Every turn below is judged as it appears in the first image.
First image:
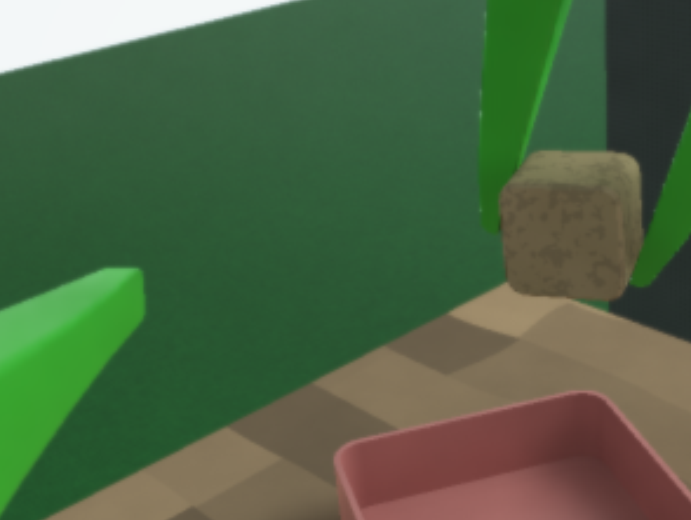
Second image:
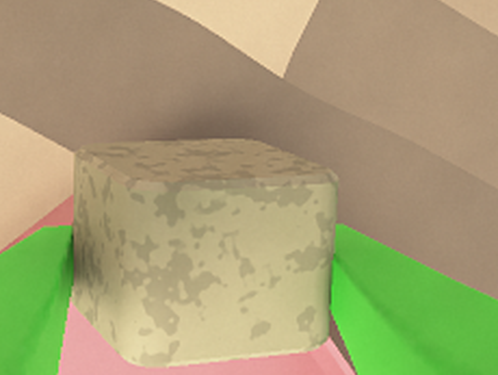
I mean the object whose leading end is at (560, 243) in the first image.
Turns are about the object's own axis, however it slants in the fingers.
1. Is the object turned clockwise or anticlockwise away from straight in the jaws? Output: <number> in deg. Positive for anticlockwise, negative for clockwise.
+20

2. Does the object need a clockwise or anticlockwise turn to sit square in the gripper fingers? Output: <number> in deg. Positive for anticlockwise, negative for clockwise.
-20
